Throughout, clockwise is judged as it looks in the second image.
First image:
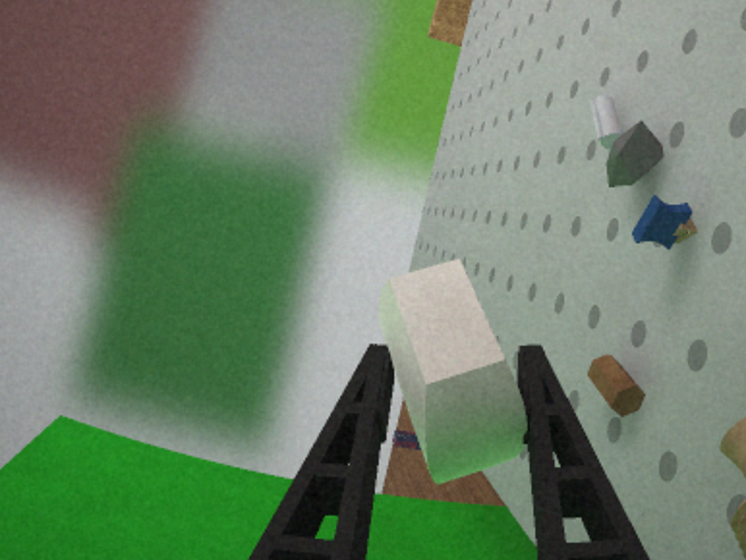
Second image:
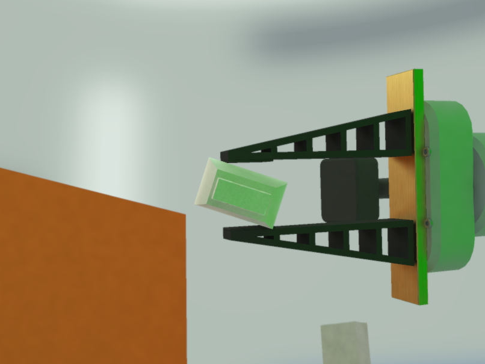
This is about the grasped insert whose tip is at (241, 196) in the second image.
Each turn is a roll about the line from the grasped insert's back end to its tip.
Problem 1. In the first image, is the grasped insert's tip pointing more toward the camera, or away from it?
away

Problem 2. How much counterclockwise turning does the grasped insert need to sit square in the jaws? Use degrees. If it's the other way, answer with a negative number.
20
